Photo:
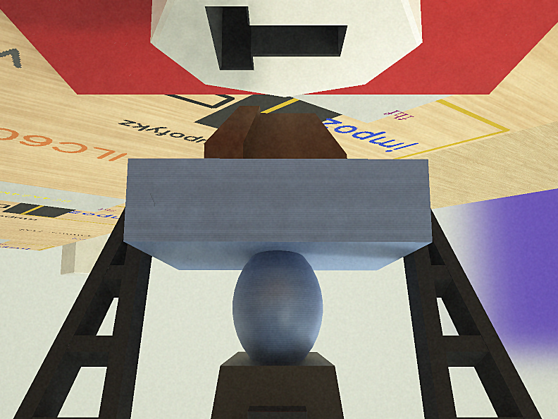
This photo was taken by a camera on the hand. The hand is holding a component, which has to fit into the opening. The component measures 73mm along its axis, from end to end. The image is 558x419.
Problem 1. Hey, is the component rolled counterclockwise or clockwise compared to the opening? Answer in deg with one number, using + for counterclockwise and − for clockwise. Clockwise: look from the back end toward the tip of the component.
0.0
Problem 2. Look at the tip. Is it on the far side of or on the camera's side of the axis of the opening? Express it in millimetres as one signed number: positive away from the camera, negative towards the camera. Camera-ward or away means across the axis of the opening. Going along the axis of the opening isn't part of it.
0
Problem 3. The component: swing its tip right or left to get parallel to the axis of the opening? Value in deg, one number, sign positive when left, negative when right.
0.1
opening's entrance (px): x=278, y=41
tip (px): x=278, y=119
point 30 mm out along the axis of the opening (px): x=278, y=158
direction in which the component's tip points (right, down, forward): [0.00, -0.98, 0.19]
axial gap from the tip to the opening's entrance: 20 mm
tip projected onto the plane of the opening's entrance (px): x=278, y=42
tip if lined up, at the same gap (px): x=278, y=119
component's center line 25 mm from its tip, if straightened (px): x=278, y=221
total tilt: 0.4°
